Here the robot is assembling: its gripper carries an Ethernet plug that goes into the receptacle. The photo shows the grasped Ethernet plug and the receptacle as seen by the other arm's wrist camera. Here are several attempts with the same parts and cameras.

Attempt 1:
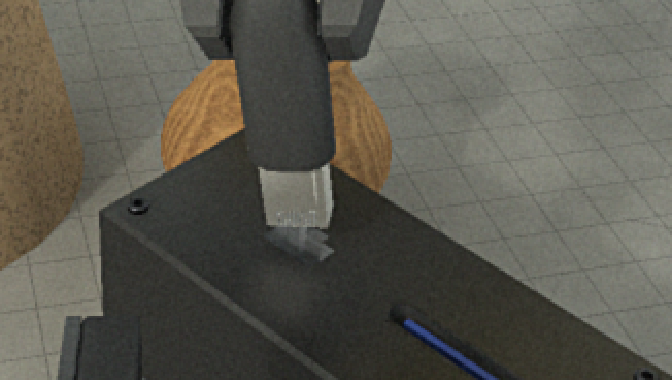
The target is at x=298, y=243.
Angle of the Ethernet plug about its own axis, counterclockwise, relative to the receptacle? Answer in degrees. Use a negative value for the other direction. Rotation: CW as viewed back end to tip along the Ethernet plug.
33.0

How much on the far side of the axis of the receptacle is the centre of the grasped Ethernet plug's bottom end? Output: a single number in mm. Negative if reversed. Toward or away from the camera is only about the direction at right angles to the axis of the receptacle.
1.8

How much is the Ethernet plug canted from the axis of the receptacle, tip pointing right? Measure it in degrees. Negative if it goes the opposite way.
10.2

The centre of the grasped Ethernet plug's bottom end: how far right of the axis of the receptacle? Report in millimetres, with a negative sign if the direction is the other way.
-0.2
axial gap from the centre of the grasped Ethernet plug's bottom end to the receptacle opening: 5.4 mm

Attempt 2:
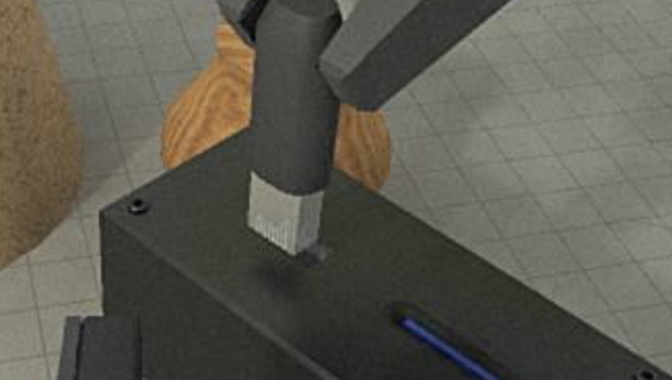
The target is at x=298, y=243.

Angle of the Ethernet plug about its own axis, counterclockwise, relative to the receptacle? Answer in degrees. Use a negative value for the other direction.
0.7

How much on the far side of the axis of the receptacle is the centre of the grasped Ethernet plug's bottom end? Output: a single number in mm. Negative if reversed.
-4.3

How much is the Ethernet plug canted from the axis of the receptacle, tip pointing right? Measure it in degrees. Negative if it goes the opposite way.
0.0

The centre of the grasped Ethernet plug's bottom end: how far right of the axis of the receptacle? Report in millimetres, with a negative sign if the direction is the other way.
-3.2

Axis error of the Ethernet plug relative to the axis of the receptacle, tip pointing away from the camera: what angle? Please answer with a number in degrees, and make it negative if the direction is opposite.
0.0
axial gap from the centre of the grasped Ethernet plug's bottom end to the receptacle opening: 6.0 mm

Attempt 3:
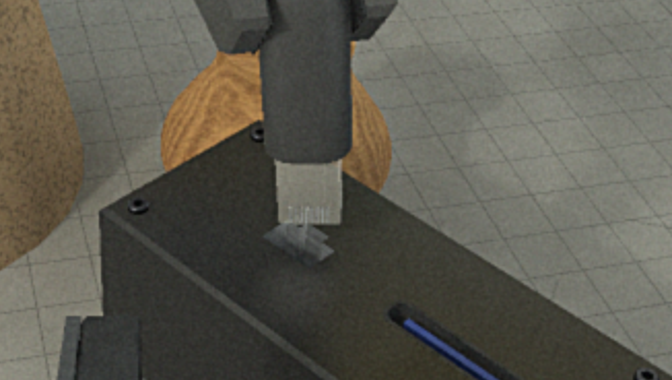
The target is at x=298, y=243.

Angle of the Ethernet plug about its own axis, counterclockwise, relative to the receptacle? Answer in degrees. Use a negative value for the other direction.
37.8

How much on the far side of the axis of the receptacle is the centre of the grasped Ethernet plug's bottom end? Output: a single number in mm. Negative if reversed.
2.3

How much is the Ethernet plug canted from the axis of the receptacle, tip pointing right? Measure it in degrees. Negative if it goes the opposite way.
7.2

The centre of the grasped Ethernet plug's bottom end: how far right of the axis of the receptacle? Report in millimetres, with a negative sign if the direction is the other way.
1.7

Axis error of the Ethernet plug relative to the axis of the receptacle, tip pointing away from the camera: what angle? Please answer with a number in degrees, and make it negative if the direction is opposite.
-4.4
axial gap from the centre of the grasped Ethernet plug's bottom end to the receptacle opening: 5.7 mm

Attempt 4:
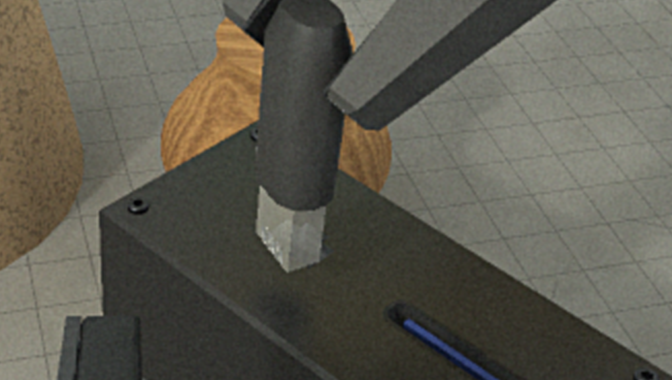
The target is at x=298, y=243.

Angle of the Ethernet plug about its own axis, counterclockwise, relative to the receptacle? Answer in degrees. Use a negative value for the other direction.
-18.0

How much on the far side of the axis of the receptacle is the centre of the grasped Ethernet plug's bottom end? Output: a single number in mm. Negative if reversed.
-10.7

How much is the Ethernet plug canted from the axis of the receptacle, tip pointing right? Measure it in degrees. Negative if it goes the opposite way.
0.0

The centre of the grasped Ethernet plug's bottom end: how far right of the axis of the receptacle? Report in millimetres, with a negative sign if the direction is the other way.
-2.0

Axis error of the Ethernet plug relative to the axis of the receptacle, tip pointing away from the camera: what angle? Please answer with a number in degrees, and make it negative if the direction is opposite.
0.0
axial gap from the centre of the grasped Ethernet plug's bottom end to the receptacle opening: 8.3 mm

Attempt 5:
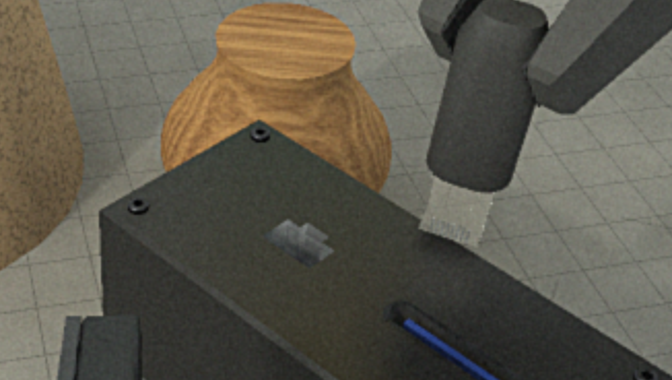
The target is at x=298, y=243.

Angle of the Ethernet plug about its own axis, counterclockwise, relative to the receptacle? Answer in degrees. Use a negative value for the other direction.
23.6

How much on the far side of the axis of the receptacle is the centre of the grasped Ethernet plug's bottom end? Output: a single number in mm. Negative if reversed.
9.5

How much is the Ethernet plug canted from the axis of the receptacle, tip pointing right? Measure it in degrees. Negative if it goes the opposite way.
-2.3

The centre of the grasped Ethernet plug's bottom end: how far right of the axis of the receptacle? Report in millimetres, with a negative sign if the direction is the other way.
28.5

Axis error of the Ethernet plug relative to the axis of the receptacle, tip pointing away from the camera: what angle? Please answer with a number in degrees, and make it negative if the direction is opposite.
1.6
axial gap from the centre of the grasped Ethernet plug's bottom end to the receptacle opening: 2.2 mm

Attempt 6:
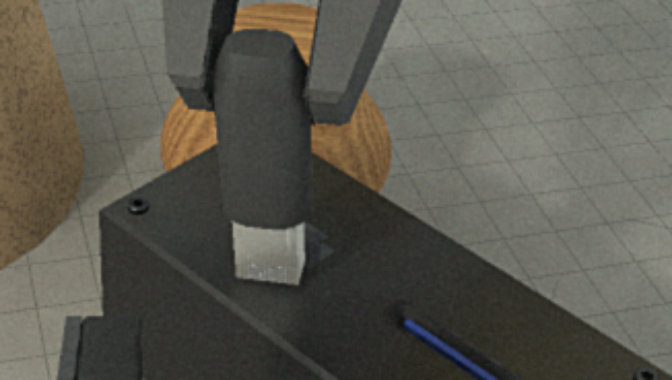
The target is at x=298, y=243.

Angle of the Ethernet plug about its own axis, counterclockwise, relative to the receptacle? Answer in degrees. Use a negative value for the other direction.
31.7

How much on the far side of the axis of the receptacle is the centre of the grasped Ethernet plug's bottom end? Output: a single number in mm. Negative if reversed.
-8.9

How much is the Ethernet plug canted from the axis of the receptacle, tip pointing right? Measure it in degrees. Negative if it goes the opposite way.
6.0

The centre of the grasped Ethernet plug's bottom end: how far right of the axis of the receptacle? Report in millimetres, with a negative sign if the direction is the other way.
-4.6
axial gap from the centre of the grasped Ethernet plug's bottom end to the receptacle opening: 0.8 mm
